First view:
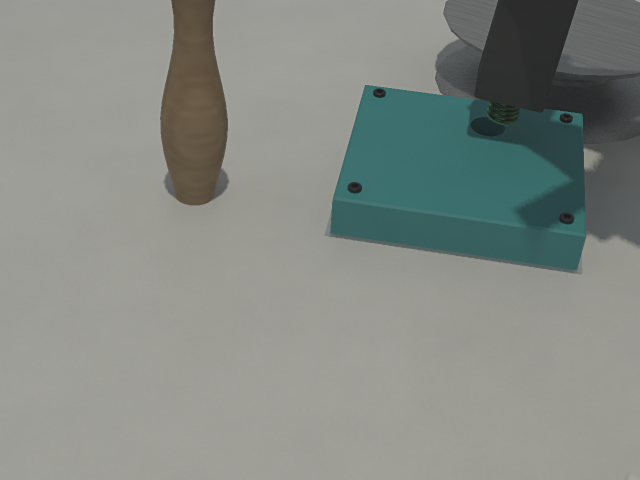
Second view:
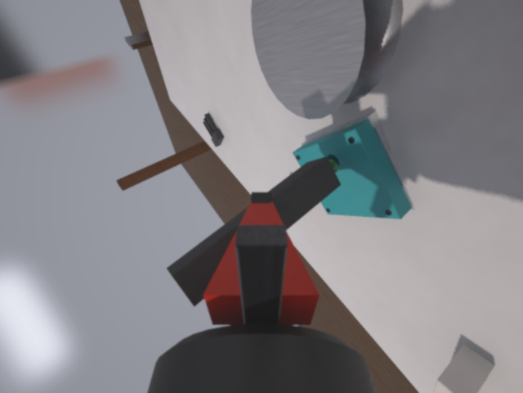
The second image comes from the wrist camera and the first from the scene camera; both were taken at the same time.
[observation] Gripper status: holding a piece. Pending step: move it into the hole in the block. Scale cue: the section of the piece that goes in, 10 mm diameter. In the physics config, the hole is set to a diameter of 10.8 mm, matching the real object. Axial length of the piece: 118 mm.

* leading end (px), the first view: (501, 117)
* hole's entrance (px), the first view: (487, 126)
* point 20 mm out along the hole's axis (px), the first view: (497, 70)
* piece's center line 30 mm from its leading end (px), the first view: (527, 30)
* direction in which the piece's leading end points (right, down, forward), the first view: [-0.15, 0.76, 0.63]
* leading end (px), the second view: (332, 165)
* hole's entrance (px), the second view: (333, 161)
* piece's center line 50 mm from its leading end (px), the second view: (280, 206)
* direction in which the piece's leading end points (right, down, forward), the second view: [0.73, -0.53, 0.43]
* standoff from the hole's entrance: 4.8 mm
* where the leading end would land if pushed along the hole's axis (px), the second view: (337, 162)
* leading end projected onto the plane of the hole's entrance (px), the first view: (498, 130)
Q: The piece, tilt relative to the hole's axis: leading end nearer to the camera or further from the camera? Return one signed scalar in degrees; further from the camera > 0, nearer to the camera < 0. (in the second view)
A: 5.7
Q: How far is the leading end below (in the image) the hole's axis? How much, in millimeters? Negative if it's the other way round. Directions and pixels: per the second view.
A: 2.3
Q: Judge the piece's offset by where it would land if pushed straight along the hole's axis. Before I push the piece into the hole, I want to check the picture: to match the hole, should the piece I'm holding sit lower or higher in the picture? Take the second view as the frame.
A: higher
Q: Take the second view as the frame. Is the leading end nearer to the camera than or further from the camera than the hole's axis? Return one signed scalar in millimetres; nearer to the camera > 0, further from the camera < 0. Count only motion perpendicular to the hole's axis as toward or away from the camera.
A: 3.0
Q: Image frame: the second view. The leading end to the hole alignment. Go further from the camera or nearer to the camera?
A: further
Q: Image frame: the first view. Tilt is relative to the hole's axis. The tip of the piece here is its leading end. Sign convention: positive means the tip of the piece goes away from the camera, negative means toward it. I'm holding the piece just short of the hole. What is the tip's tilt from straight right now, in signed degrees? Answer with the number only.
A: -1.6
